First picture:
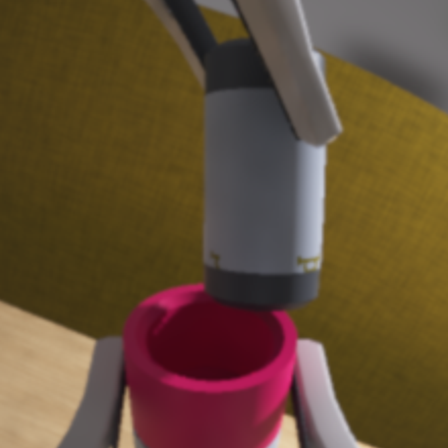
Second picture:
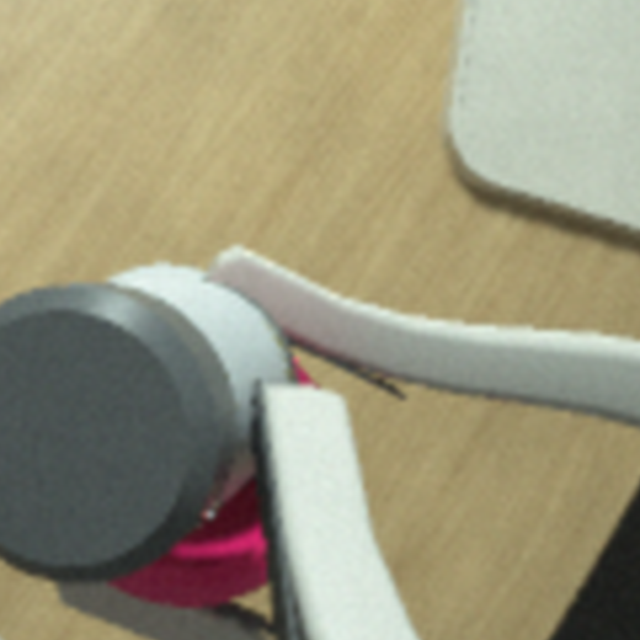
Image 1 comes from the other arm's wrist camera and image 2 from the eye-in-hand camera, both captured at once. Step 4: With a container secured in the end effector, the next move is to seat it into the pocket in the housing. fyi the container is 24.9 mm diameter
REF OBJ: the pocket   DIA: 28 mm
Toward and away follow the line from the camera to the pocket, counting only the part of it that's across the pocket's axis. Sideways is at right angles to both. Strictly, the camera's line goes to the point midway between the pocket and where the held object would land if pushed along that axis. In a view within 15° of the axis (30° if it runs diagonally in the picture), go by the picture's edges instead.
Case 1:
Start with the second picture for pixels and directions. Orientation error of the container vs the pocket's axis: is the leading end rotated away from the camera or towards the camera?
away
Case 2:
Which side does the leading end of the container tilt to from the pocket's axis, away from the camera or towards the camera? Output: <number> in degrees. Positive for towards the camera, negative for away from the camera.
-14
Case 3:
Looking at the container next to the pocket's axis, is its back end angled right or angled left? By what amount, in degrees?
left, 13°
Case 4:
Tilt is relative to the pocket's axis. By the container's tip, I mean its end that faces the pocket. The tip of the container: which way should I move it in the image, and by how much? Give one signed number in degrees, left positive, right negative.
13°
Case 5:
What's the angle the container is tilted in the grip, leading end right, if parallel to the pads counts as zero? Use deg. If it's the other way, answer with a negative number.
18
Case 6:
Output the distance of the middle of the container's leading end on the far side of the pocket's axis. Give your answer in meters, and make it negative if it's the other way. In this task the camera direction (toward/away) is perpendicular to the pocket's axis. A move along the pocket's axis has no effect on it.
-0.0117
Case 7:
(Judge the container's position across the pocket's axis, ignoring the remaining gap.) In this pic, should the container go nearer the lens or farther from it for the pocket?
Farther
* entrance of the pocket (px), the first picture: (210, 330)
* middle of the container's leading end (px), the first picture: (260, 298)
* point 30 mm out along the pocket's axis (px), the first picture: (215, 198)
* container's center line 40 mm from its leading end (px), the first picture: (264, 113)
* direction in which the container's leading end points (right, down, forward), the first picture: [0.00, 0.94, 0.33]
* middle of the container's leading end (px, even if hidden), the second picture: (197, 383)
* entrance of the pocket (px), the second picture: (194, 470)
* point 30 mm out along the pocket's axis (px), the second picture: (221, 554)
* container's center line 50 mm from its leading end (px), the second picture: (75, 433)
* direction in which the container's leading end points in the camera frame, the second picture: [0.31, -0.08, 0.95]
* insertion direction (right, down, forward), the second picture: [0.01, -0.22, 0.98]
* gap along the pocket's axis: 0.0046 m
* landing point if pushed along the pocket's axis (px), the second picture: (193, 374)
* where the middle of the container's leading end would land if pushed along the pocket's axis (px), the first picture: (258, 315)
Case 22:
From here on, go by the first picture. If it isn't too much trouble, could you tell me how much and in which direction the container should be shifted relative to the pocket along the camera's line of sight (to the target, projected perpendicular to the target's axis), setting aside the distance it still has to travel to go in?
6.8 mm toward the camera
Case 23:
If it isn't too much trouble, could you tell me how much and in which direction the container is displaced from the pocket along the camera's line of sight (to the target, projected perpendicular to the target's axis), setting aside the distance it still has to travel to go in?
6.8 mm away from the camera
